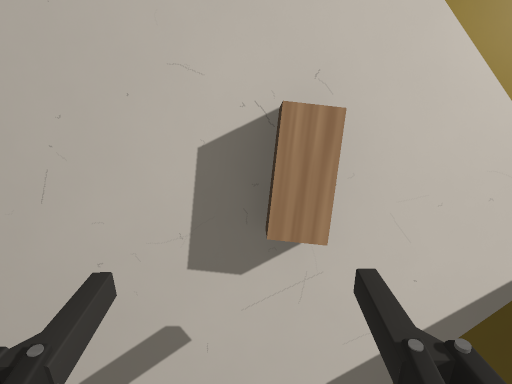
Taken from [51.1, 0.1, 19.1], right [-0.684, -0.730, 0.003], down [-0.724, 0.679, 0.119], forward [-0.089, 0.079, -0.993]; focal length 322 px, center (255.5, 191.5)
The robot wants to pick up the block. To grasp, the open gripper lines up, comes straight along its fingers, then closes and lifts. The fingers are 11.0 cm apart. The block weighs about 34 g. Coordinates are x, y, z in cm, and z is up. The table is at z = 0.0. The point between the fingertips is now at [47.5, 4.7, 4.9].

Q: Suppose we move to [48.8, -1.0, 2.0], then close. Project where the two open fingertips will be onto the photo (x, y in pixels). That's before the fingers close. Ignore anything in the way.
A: [195, 174] and [402, 171]

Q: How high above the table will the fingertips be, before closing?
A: 2.0 cm

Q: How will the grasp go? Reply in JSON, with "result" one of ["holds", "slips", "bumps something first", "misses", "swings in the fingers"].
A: {"result": "holds"}

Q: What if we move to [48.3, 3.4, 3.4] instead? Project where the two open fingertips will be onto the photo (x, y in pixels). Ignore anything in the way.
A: [135, 242] and [354, 239]

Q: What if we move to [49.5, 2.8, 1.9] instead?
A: [137, 212] and [340, 209]
